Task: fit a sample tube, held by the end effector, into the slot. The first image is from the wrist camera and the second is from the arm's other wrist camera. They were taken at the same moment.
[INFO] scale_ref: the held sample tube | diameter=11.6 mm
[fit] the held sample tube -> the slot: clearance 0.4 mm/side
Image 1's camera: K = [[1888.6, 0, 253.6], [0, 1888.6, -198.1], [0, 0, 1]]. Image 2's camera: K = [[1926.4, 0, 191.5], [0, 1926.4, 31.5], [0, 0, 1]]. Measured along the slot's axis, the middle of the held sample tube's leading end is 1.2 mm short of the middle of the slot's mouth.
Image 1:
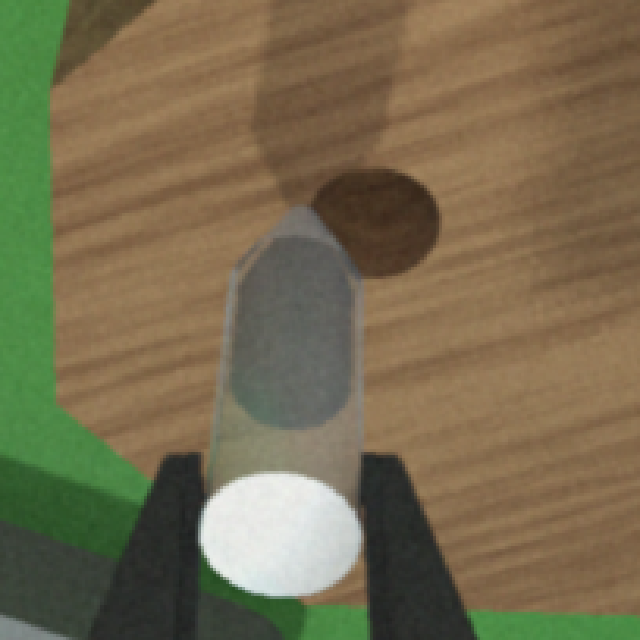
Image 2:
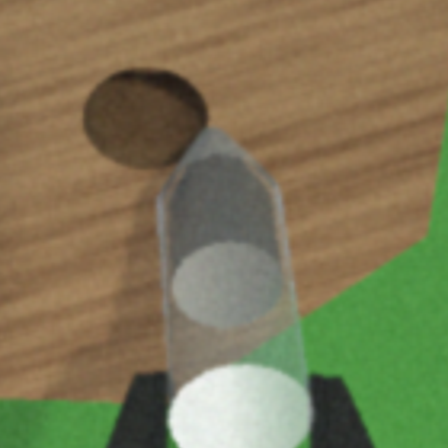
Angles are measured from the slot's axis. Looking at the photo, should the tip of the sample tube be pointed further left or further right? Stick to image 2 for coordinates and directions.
It should be pointed further right.
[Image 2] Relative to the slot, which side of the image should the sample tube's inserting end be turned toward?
Right
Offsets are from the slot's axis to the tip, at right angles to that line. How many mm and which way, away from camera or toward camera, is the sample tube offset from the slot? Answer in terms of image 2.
1.6 mm away from the camera.
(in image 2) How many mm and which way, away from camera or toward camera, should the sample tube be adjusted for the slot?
1.6 mm toward the camera.
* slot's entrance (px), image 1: [373, 224]
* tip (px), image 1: [301, 218]
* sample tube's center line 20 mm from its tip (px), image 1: [291, 366]
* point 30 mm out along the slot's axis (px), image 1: [388, 459]
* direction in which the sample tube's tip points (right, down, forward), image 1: [0.06, -0.40, 0.92]
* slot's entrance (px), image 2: [145, 119]
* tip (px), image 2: [212, 138]
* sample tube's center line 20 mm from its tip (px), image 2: [226, 272]
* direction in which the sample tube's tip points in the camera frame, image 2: [-0.05, -0.55, 0.84]
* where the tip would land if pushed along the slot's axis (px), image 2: [212, 131]
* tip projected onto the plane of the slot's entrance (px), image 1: [301, 211]
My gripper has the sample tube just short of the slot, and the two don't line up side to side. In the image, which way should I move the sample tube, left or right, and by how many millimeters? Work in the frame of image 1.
Right, 6.5 mm
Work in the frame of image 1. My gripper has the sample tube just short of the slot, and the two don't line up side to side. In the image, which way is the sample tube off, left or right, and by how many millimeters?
Left, 6.5 mm
